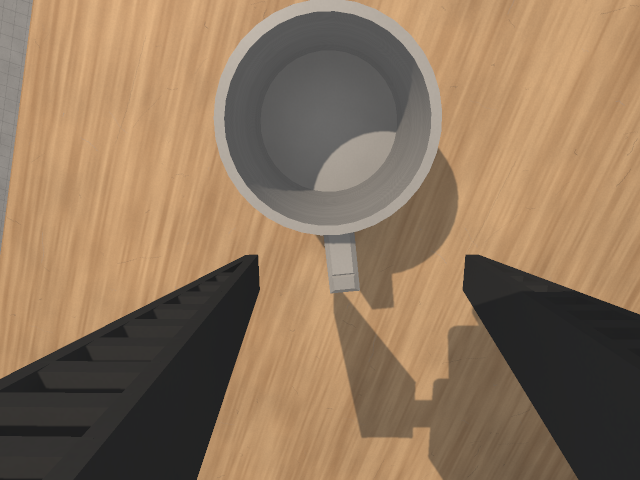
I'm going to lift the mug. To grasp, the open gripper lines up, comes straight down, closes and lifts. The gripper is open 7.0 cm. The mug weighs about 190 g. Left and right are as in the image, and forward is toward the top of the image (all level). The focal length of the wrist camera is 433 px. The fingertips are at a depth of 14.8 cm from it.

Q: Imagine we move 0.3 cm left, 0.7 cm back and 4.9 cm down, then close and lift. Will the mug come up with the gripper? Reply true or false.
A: true
